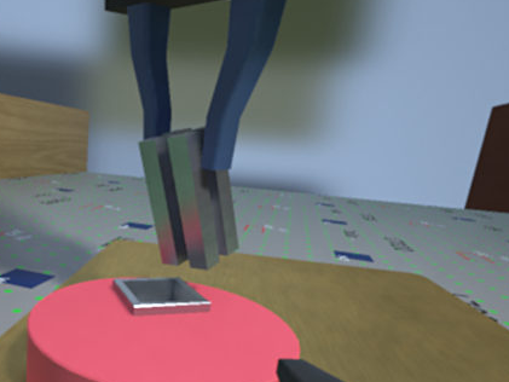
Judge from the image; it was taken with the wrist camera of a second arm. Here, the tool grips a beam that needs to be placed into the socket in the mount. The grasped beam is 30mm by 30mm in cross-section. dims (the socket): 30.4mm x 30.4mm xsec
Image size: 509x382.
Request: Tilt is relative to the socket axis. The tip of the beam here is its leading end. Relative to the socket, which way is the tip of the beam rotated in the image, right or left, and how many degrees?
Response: Right, 15.1 degrees

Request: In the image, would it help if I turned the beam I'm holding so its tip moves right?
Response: No

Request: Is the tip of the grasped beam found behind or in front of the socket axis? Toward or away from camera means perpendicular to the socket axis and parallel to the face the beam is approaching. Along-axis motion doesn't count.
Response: behind

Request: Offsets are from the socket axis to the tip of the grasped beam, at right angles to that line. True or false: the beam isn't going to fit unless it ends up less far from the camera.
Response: True

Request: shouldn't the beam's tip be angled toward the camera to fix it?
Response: yes

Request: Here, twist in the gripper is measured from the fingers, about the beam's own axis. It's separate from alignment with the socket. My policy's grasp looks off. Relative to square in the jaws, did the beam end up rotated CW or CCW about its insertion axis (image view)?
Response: CCW

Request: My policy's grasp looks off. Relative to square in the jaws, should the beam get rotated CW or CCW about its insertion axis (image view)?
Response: CW

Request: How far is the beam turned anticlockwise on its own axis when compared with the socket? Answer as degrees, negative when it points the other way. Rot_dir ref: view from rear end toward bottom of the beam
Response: 28.7

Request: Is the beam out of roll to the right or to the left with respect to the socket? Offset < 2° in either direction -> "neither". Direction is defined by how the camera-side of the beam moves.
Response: right

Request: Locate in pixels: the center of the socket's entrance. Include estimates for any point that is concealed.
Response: x=159, y=289

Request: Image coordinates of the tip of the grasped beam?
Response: x=200, y=255

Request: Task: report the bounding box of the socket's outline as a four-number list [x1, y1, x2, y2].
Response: [122, 279, 199, 302]

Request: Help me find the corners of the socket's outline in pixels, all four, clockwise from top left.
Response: x=122, y=280, x=175, y=279, x=199, y=299, x=139, y=302

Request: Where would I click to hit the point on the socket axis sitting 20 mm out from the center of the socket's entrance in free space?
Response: x=162, y=251

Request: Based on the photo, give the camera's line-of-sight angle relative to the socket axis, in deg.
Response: 70.5

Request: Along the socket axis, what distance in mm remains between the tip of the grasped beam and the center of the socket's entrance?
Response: 13 mm

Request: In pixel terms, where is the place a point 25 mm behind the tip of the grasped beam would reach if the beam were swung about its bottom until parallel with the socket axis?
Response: x=205, y=210

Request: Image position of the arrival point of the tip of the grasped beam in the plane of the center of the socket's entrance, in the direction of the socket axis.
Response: x=197, y=278

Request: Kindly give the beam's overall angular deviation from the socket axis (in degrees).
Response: 16.7
